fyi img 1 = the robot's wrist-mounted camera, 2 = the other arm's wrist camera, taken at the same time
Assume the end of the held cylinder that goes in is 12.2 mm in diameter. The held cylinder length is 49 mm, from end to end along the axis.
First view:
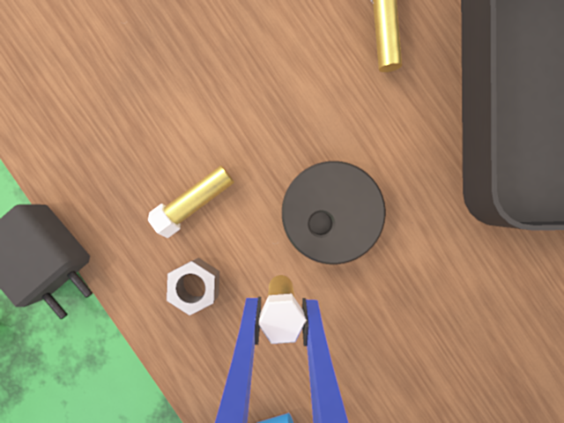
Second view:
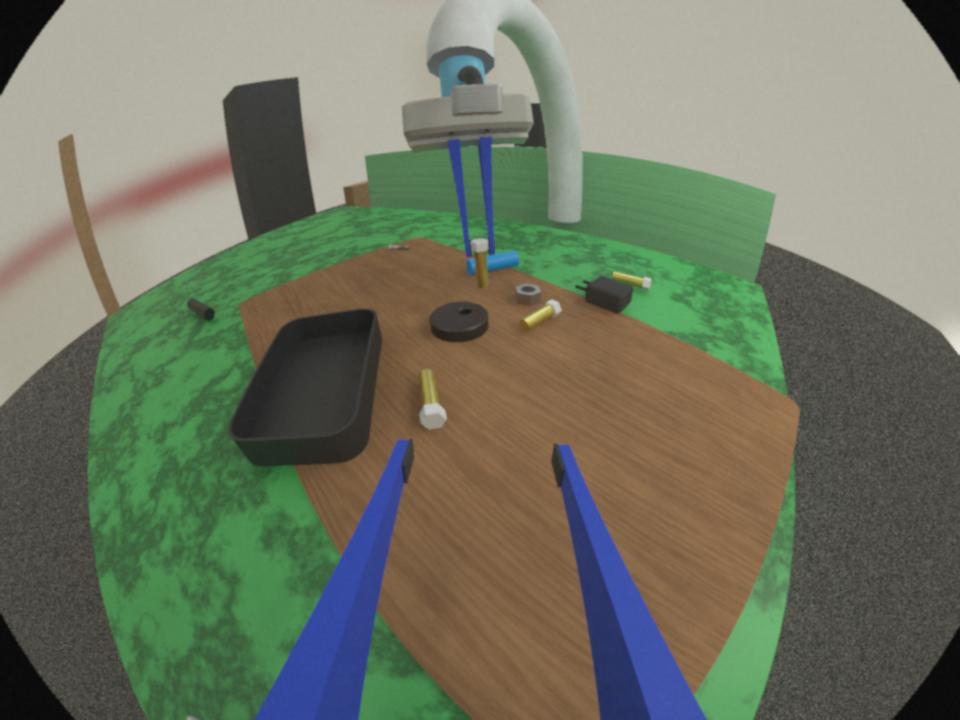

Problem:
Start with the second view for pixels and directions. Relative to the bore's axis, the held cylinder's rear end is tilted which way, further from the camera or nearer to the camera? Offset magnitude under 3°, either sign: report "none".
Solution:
none
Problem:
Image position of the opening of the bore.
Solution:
[465, 310]
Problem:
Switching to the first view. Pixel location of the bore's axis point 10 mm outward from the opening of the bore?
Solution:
[323, 225]
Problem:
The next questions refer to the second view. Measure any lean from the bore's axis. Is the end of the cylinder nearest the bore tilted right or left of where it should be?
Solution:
right
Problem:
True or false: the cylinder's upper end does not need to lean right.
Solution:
false
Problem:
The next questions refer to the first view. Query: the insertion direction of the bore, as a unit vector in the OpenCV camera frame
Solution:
[0.03, -0.03, 1.00]
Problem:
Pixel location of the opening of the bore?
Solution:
[321, 223]
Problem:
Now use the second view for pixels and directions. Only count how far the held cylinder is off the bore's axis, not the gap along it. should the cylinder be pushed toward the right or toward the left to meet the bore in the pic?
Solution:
toward the left
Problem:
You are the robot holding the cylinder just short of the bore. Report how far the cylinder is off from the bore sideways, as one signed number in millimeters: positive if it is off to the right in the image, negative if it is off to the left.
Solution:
+18.8 mm
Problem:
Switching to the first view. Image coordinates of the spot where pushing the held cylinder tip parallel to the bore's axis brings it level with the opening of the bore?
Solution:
[281, 281]
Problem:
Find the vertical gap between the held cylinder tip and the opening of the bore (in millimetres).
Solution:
10.6 mm
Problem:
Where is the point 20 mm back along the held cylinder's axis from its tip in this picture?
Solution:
[281, 298]
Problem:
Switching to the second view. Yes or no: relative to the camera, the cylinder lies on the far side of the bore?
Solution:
Yes
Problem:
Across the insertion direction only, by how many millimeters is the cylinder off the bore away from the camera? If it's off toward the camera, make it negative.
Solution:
+33.3 mm
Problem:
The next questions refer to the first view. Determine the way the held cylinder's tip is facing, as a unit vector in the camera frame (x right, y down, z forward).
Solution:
[-0.01, -0.03, 1.00]
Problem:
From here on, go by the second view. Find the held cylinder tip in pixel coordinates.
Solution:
[482, 285]
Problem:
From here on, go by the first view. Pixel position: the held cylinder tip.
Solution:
[280, 286]
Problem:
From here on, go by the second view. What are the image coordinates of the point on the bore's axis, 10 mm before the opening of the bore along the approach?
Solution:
[464, 301]
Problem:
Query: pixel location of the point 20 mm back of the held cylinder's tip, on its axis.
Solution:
[481, 267]
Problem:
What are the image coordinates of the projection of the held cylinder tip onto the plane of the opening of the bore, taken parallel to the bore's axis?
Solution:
[483, 294]
